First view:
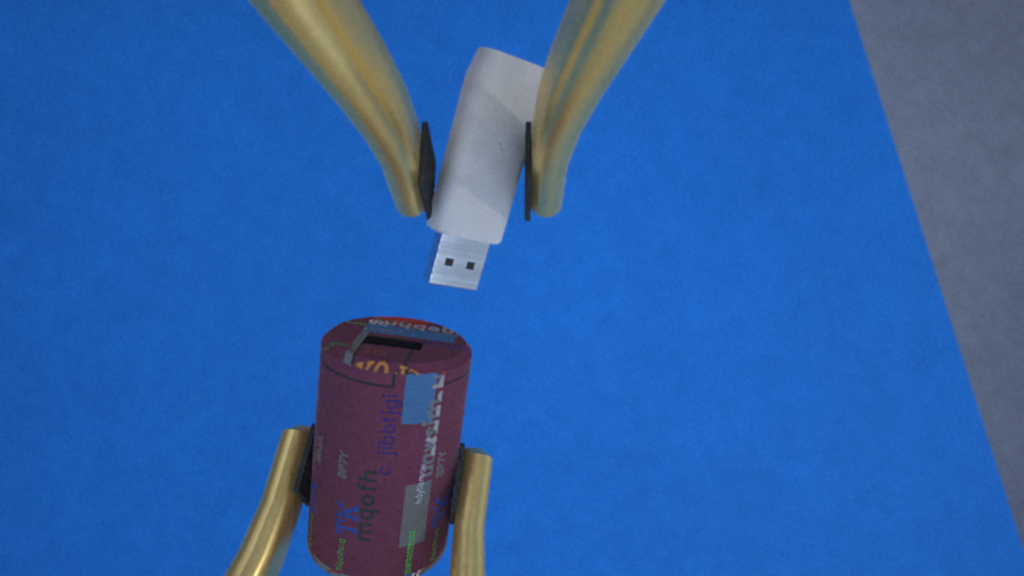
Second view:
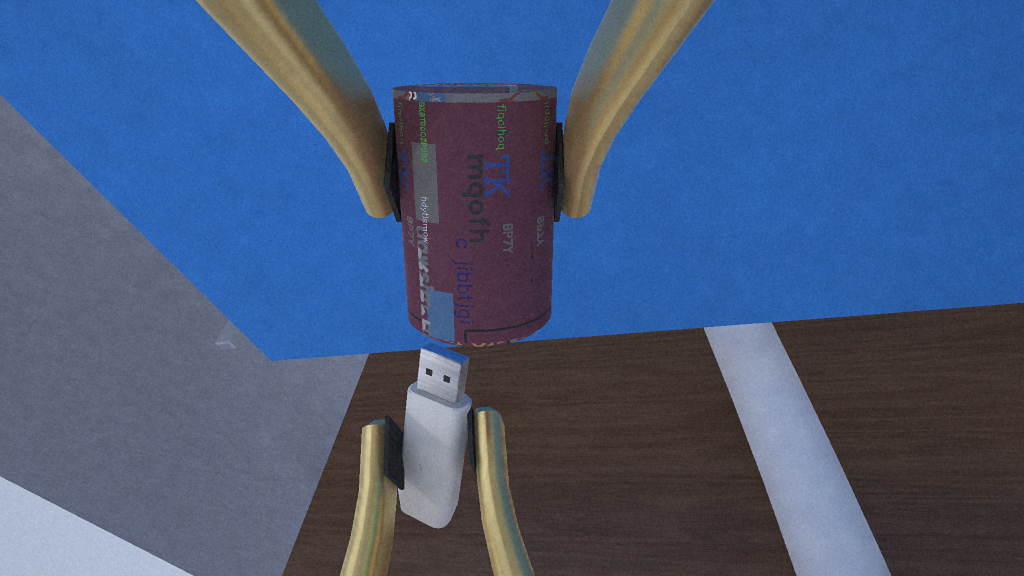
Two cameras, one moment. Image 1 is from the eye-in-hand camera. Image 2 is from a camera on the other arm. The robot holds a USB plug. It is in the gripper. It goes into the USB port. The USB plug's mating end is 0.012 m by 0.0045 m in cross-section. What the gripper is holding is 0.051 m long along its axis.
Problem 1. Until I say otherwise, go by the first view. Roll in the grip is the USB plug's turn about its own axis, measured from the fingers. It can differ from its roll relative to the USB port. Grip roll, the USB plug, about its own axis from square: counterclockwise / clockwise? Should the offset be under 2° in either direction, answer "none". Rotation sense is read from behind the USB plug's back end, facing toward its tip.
counterclockwise

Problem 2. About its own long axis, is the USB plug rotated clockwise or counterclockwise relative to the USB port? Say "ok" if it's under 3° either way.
counterclockwise

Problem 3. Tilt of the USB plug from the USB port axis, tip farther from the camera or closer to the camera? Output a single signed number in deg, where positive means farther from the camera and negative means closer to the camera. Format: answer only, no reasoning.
1

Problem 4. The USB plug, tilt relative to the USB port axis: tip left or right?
left

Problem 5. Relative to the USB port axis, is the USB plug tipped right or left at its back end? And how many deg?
right, 8°

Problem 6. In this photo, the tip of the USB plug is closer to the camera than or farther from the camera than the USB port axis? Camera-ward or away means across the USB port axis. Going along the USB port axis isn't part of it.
farther

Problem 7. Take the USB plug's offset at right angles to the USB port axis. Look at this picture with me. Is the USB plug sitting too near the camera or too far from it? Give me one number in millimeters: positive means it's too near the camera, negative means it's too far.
-8.6 mm
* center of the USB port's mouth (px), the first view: (393, 342)
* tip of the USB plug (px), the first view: (449, 284)
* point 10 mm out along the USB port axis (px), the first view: (397, 299)
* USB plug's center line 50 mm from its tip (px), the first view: (511, 62)
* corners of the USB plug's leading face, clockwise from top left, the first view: (422, 277), (469, 284), (476, 291), (428, 283)
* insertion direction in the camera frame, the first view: [-0.14, 0.96, 0.24]
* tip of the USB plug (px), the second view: (445, 352)
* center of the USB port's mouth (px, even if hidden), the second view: (481, 324)
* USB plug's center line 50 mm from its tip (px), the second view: (426, 509)
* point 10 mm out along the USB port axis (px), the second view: (482, 362)
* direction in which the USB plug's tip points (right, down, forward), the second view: [0.15, -0.92, -0.36]
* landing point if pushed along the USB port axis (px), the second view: (443, 307)
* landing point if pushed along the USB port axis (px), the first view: (443, 334)

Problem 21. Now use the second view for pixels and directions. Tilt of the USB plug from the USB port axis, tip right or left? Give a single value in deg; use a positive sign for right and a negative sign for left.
8

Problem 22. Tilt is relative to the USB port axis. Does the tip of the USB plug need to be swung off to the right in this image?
No.
